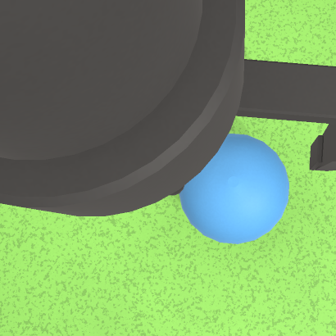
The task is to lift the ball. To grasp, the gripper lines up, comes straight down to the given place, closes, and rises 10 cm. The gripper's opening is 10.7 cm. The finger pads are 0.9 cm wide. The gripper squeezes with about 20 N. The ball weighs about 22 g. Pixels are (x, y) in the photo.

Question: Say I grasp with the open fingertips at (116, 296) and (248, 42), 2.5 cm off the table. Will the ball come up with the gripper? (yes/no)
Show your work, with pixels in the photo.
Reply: Way in: clear.
The fingers overlap it by 0.9 cm from their tips.
They only catch its edge, so the first finger pushes it aside.
Answer: no
